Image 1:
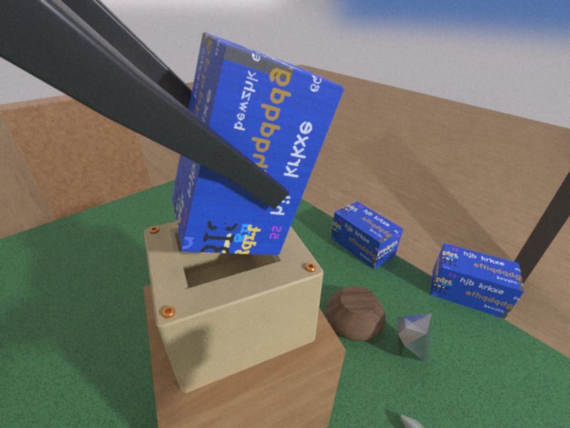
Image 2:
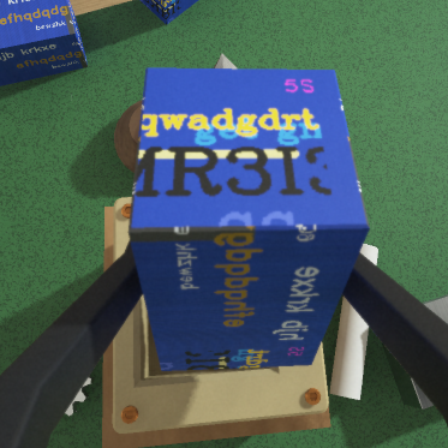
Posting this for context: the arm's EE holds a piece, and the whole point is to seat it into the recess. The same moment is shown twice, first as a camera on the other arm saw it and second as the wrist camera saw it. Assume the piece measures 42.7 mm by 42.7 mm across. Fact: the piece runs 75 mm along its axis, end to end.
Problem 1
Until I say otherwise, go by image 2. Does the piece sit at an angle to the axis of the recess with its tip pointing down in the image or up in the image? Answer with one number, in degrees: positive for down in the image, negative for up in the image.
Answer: 19

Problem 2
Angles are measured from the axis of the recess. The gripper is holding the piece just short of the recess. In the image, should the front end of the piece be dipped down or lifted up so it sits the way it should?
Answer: up

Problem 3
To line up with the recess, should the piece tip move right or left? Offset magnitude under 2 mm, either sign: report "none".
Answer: left

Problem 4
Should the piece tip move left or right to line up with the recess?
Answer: left

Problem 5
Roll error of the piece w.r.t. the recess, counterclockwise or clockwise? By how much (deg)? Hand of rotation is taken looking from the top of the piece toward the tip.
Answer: clockwise, 3°

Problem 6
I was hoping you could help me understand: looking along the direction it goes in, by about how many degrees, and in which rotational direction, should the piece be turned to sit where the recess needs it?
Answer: 3° counterclockwise

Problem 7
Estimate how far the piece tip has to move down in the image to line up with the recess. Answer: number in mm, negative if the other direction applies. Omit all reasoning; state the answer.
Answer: 0.8

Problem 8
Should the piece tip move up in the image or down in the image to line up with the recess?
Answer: down

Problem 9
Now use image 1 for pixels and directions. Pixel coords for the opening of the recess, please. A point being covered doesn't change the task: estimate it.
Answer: (222, 244)

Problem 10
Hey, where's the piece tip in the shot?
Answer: (223, 226)

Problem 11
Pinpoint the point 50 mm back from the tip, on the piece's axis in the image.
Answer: (252, 123)

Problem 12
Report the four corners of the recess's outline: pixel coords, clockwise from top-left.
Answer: (173, 230), (248, 213), (276, 259), (187, 285)

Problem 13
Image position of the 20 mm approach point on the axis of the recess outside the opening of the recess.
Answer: (218, 213)

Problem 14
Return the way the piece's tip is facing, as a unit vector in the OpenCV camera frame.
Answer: [-0.32, 0.84, 0.44]

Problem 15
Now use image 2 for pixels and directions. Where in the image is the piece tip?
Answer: (235, 299)

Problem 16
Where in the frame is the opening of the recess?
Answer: (204, 306)

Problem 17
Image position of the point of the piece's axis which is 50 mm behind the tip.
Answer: (241, 207)

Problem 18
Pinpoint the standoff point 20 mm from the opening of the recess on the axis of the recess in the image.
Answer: (205, 301)

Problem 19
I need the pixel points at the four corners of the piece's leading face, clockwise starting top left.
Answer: (170, 242), (294, 240), (308, 364), (163, 369)

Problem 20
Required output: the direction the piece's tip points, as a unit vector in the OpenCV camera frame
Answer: [-0.07, 0.62, 0.78]

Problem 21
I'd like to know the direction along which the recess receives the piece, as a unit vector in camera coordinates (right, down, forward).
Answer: [-0.11, 0.32, 0.94]

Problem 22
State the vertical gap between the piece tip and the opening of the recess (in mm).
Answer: 18.7 mm

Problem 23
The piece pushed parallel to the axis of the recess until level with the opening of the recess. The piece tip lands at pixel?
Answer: (231, 304)

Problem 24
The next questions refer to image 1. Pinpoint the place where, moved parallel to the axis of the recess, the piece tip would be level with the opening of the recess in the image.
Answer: (227, 255)
